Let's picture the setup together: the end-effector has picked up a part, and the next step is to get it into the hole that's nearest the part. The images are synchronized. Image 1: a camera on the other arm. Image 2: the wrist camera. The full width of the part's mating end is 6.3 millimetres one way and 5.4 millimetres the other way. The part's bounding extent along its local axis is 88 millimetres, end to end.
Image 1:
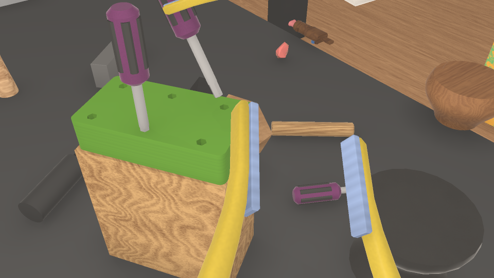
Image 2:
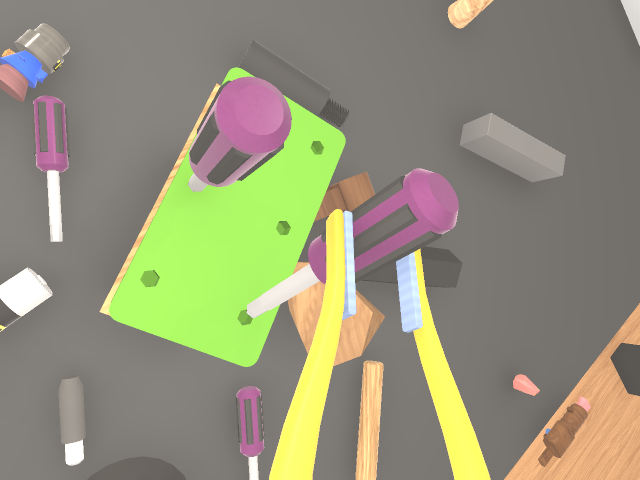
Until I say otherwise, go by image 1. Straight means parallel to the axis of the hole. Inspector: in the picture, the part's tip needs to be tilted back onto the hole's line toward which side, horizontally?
Left

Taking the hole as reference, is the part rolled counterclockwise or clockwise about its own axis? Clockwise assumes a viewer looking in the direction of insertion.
counterclockwise

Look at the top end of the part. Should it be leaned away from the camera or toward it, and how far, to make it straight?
Toward the camera, 16 degrees

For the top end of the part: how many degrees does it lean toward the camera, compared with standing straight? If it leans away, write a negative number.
-16°
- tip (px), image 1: [218, 96]
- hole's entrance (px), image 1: [224, 107]
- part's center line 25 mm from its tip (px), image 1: [202, 61]
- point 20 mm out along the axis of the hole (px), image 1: [223, 81]
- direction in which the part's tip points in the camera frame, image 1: [0.38, 0.83, 0.40]
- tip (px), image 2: [252, 310]
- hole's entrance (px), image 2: [245, 317]
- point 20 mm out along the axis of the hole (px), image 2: [261, 322]
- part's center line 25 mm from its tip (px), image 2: [290, 287]
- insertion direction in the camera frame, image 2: [-0.42, 0.07, 0.90]
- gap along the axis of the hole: 9.1 mm
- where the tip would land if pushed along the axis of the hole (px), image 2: [246, 308]
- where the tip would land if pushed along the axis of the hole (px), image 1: [219, 107]
